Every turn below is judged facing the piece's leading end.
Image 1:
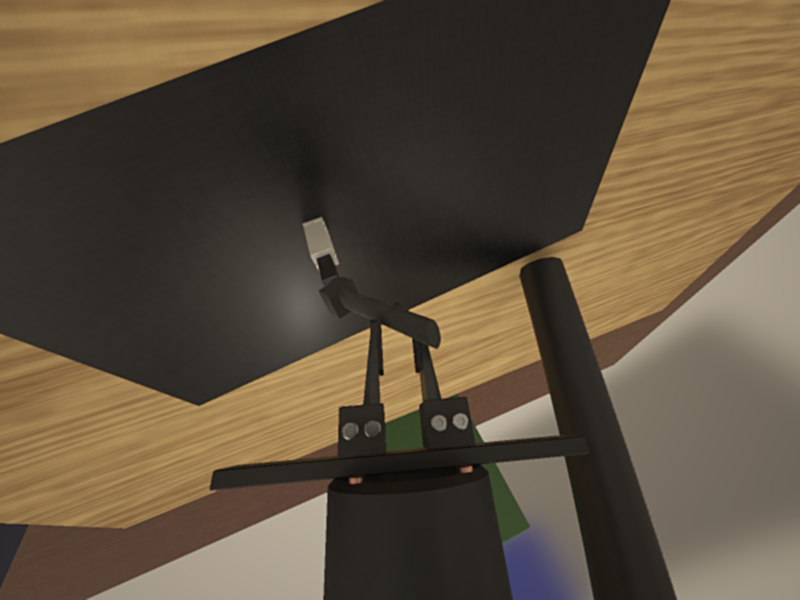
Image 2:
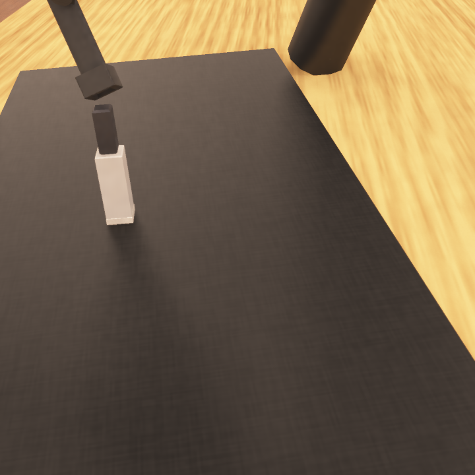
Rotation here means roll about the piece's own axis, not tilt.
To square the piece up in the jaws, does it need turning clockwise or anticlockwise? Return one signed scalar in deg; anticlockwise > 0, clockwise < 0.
+21.0

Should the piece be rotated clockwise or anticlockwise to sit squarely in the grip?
anticlockwise
